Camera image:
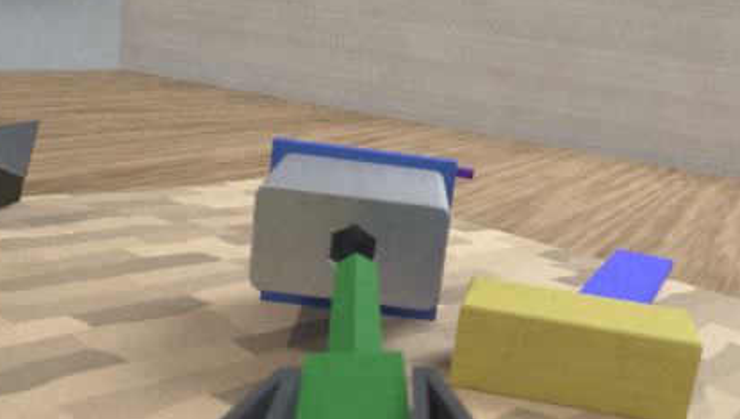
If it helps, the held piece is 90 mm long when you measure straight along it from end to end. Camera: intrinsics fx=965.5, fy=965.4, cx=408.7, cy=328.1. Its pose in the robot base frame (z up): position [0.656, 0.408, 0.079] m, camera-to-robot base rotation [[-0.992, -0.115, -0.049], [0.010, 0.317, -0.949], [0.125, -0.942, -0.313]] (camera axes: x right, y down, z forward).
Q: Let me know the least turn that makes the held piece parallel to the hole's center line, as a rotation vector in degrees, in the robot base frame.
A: [0, 0, -3]
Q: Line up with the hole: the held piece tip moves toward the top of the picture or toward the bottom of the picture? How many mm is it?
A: 2 mm up
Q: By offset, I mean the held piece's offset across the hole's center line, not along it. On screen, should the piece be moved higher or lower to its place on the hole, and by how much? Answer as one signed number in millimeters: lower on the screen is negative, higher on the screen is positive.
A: +2 mm
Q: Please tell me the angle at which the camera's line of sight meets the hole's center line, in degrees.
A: 14
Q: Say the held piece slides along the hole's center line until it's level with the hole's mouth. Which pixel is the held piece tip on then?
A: (359, 257)
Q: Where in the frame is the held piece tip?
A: (356, 275)
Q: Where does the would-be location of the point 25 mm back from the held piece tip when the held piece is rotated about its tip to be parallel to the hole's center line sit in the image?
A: (348, 313)
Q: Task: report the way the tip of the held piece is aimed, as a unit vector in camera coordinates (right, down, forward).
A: [-0.05, -0.32, 0.95]
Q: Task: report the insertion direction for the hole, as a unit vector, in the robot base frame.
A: [-0.01, -1.00, 0.00]
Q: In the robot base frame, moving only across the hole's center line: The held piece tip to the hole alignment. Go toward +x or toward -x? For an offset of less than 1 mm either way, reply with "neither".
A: +x
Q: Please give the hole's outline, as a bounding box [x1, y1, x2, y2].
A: [329, 225, 375, 273]
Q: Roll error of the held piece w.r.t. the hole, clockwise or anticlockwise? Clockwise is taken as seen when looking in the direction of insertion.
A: anticlockwise
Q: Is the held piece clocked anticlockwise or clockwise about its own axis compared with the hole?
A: anticlockwise
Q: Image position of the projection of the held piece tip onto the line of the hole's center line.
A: (348, 267)
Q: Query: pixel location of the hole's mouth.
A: (352, 249)
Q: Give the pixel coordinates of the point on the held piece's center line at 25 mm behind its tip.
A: (355, 313)
